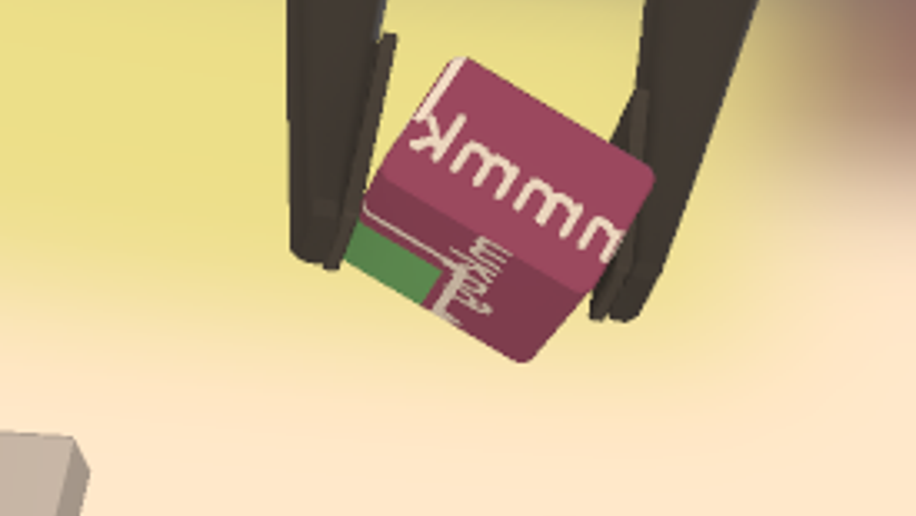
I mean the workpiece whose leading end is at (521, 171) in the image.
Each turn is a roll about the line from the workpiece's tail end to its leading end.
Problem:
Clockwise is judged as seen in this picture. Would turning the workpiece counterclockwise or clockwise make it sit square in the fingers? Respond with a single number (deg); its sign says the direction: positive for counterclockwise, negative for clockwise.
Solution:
20

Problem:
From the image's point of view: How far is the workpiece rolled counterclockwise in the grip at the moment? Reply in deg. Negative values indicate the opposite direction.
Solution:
-20

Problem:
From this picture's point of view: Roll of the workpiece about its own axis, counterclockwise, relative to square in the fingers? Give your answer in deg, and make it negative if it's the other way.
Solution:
-20

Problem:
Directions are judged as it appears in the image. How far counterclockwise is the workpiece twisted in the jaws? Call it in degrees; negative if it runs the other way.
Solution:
-20
